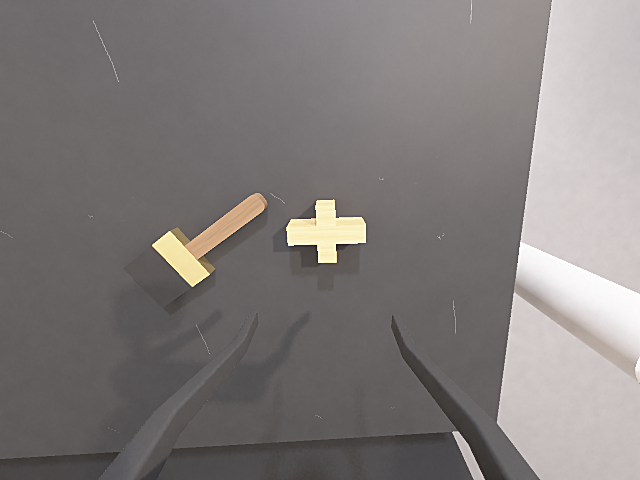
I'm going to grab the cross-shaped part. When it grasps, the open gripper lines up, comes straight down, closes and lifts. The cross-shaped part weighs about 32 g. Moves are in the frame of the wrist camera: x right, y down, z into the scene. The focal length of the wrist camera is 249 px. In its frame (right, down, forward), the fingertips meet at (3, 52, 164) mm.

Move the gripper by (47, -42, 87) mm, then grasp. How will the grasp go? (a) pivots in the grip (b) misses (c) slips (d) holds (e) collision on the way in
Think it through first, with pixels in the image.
Open fingertips: (325, 249) and (412, 251)
Their height above the table: 5 mm
Way in: a finger hits the cross-shaped part at (321, 253).
Answer: e

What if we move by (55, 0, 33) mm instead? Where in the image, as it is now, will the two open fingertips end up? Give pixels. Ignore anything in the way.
(336, 304) and (448, 307)

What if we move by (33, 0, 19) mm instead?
(309, 310) and (429, 312)

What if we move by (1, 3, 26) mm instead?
(267, 311) and (382, 314)

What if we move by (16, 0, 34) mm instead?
(289, 304) and (400, 307)
